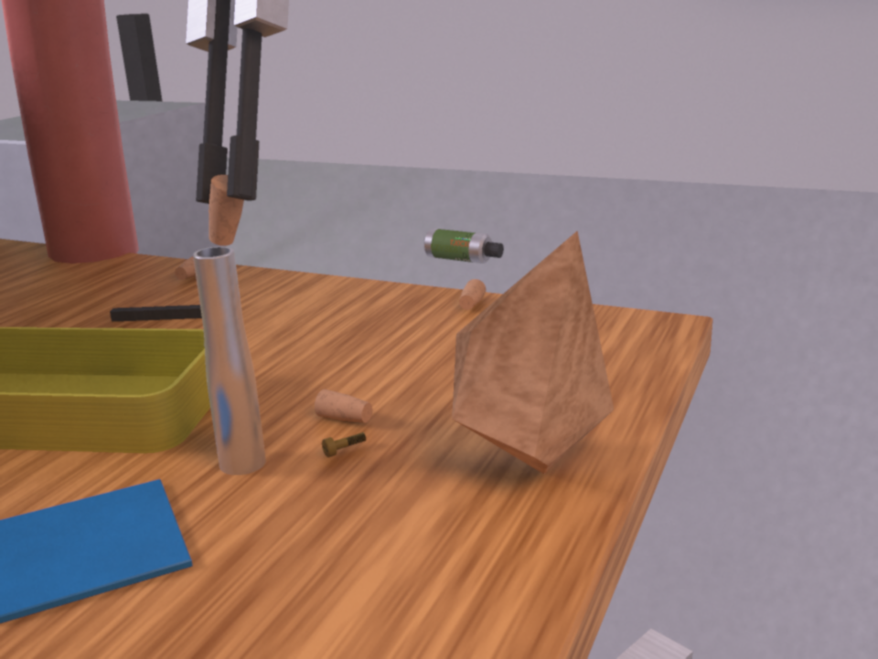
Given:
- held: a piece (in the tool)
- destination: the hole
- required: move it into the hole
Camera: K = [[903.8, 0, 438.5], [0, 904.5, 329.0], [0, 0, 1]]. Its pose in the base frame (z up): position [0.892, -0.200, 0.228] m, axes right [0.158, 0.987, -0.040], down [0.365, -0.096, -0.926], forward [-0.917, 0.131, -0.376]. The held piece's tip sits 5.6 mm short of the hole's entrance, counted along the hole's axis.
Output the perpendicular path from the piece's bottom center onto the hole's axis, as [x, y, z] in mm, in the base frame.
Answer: [0.2, -4.3, 0.0]
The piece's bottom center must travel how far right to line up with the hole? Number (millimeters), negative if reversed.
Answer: -4
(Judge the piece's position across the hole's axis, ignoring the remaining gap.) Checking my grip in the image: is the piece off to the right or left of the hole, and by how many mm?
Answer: Right, 4 mm
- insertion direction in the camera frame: [0.04, 0.93, 0.38]
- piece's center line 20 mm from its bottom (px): [226, 200]
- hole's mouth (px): [213, 252]
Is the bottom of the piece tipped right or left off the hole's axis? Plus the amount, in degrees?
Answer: left, 13°
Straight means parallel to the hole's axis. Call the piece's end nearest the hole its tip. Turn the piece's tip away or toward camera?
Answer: toward
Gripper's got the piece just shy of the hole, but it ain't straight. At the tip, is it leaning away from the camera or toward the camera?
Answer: Away
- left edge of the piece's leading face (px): [209, 238]
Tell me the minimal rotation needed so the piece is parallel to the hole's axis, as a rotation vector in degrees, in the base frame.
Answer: [15, -15, 0]
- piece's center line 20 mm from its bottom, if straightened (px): [215, 196]
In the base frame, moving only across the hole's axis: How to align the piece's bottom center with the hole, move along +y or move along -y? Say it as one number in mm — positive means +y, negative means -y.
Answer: -4
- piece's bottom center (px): [221, 239]
